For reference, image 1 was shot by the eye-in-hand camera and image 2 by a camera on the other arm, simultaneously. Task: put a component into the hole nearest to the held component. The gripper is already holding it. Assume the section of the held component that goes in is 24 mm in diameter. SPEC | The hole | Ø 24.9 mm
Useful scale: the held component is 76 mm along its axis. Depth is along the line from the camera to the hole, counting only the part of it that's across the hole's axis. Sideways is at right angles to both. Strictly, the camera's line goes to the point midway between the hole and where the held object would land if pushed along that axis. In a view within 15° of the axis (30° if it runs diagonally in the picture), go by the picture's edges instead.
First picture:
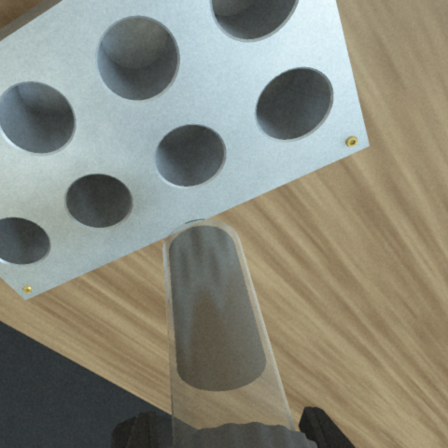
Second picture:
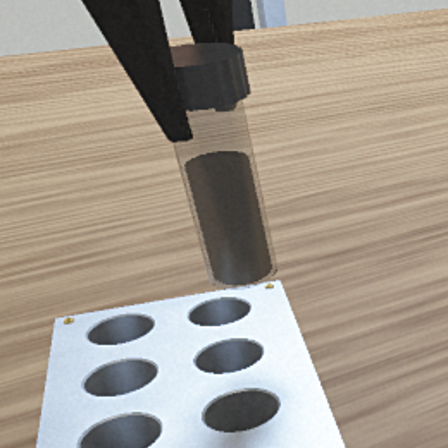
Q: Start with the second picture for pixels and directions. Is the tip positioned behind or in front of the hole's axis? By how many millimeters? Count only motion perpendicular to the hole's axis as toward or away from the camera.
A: in front, 6 mm

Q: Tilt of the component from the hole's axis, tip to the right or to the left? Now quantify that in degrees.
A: right, 2 degrees

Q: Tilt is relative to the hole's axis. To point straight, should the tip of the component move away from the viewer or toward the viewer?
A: toward

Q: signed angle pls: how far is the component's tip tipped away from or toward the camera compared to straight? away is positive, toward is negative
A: +2°

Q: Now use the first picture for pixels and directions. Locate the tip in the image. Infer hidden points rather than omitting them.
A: [201, 248]

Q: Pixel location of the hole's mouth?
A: [189, 158]

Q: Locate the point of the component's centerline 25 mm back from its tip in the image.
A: [211, 309]

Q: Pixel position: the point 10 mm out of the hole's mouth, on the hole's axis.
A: [193, 172]

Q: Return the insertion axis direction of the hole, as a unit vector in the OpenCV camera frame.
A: [-0.05, -0.61, 0.79]

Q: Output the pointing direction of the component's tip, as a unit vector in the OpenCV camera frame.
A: [0.00, -0.59, 0.80]

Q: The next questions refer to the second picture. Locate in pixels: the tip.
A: [244, 274]

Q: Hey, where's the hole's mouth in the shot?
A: [229, 355]

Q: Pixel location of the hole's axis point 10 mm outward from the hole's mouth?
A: [224, 332]

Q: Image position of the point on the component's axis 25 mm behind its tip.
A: [228, 210]

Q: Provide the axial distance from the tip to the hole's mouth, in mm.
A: 35 mm

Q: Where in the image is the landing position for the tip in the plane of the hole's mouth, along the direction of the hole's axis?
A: [260, 357]

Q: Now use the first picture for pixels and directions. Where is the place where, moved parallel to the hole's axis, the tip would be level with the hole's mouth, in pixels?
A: [186, 187]
